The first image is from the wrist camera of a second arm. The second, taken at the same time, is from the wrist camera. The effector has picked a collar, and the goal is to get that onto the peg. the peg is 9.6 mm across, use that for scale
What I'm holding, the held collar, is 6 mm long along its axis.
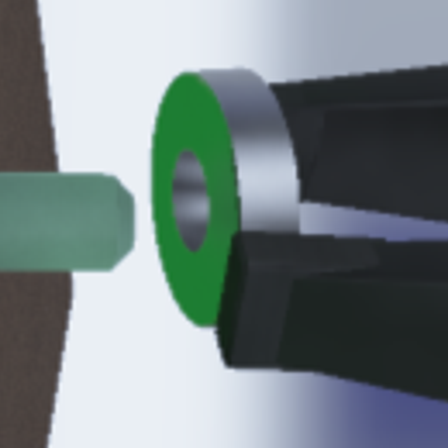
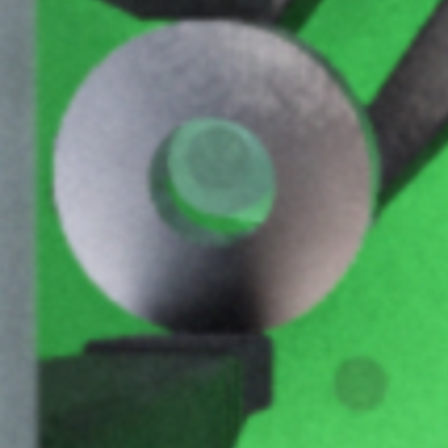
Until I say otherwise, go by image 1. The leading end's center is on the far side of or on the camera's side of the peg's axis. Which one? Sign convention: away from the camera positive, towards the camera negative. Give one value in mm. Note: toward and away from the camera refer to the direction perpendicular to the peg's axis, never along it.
0.4

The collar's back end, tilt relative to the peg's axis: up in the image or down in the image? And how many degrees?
5° up

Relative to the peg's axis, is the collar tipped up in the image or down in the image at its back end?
Up

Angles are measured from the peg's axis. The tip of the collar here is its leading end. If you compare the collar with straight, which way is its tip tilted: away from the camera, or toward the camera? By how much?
Toward the camera, 10 degrees

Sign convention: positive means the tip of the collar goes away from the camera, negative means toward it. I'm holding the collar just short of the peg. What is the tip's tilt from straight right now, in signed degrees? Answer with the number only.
-10
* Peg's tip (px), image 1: [132, 222]
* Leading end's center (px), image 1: [189, 201]
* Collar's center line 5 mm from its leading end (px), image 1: [237, 197]
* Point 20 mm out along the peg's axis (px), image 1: [331, 223]
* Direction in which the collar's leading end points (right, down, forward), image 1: [-0.95, 0.09, -0.29]
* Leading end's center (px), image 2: [225, 171]
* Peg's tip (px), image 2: [218, 158]
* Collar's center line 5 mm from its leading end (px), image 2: [213, 180]
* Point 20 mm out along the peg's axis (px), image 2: [170, 142]
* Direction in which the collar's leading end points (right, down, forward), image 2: [0.08, -0.20, 0.98]
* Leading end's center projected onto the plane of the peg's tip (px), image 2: [237, 175]
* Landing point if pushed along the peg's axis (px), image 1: [132, 200]

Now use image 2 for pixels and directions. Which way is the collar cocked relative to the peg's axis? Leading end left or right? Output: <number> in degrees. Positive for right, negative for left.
1
